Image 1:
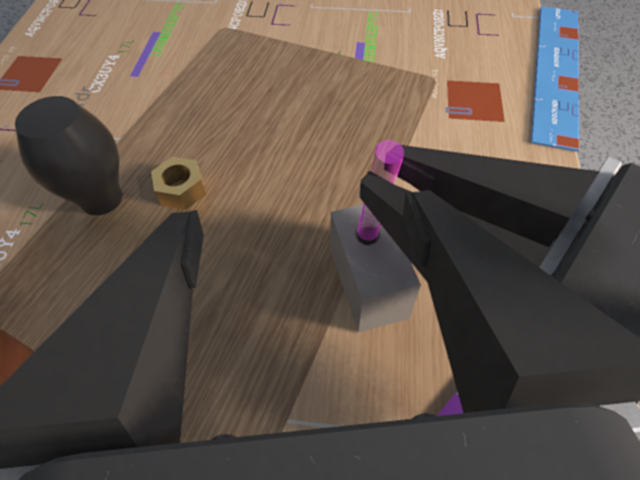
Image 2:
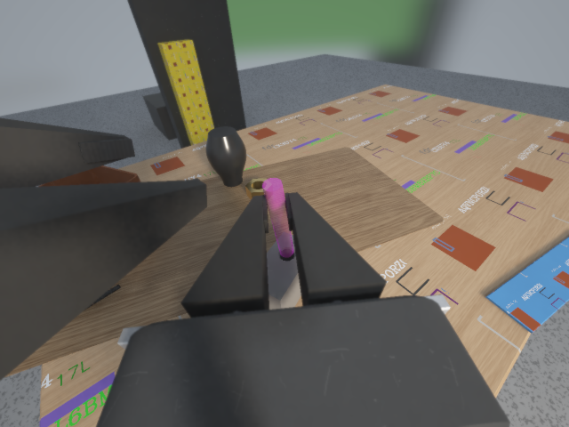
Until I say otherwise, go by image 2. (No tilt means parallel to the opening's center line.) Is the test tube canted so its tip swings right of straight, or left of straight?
Right
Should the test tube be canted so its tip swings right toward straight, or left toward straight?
Left
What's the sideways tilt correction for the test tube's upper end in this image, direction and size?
Right, 5°
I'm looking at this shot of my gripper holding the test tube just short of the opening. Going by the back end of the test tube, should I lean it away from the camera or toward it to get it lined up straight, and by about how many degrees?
Away from the camera, 8°
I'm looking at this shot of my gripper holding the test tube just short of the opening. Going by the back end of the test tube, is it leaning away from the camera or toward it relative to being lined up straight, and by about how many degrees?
Toward the camera, 8°
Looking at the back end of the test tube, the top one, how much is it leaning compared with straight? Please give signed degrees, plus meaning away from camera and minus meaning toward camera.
-8°
